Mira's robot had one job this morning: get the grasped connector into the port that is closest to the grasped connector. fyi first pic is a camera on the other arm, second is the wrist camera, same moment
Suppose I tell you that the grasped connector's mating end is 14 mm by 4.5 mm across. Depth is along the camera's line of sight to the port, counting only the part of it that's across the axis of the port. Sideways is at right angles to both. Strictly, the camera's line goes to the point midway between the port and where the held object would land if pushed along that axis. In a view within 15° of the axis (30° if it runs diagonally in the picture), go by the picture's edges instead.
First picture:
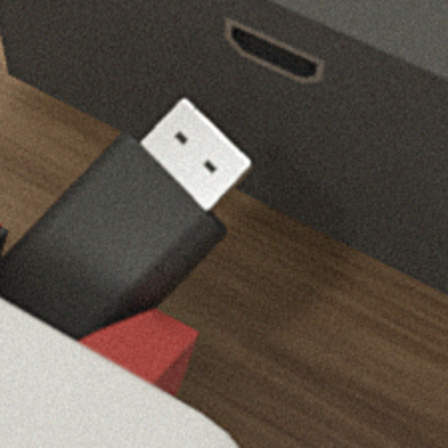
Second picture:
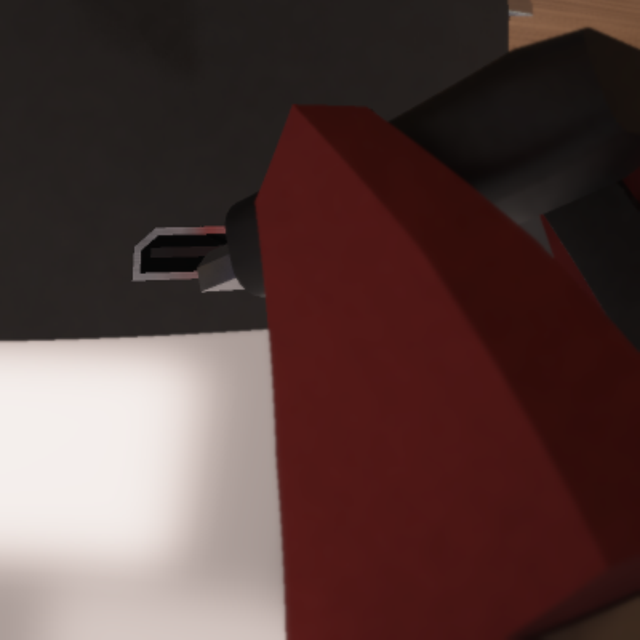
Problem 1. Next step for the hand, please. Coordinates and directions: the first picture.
Swing the grasped connector's tail end 8° to the right and 32° toward the viewer, pivoting on its leading end. Move the grasped connector 1 mm toward the viewer. Then push it straight in.
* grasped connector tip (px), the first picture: (220, 133)
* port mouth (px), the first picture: (273, 54)
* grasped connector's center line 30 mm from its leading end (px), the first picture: (75, 286)
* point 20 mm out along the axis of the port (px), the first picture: (206, 148)
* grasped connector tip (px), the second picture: (241, 270)
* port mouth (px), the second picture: (191, 253)
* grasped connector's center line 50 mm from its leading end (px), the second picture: (626, 90)
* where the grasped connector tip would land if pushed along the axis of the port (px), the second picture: (192, 243)
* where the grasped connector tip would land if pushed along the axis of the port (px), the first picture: (272, 59)
